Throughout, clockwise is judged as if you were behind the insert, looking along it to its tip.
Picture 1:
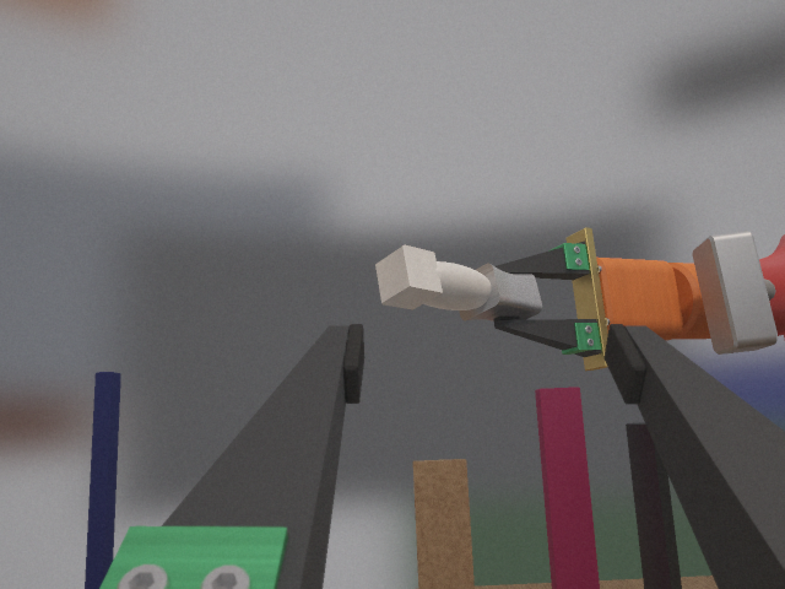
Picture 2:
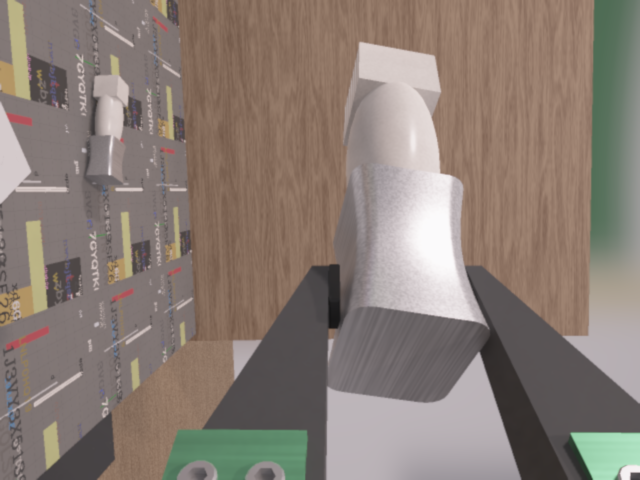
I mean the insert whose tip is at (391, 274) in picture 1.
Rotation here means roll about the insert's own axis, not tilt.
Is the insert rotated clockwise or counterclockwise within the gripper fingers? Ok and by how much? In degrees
Clockwise, 10°
